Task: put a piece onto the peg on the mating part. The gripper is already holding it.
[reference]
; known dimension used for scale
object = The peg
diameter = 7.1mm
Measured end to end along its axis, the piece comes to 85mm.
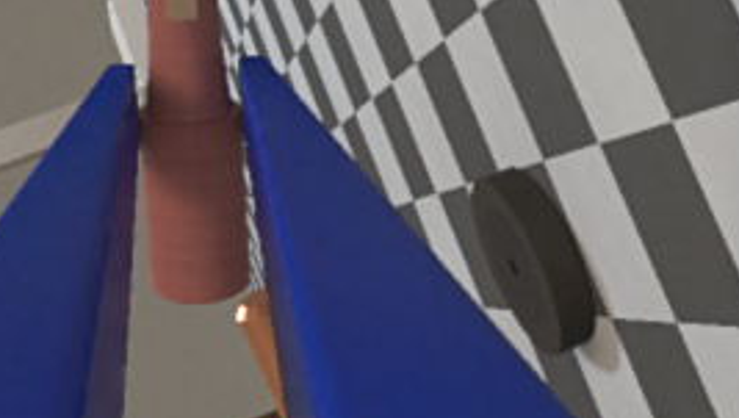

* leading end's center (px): (201, 283)
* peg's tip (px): (259, 296)
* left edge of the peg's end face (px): (240, 305)
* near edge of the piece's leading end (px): (207, 305)
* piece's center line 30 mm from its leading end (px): (183, 23)
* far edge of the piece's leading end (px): (194, 262)
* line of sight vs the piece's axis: 65°
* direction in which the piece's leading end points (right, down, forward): [0.06, 0.97, 0.23]
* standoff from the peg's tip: 6.0 mm
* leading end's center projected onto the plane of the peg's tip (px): (222, 329)
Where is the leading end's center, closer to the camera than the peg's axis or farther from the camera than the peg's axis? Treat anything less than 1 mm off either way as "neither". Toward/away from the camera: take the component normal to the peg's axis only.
closer
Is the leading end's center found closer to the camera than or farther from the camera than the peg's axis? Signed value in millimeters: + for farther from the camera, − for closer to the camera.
-4.6
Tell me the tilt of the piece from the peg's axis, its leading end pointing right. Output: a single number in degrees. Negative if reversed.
-19
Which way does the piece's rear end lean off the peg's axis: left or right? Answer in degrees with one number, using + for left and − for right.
-19
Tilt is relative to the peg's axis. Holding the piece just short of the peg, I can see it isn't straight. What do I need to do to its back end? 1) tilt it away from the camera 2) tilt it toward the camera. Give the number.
1
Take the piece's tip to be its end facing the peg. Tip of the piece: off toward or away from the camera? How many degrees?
Away, 7°
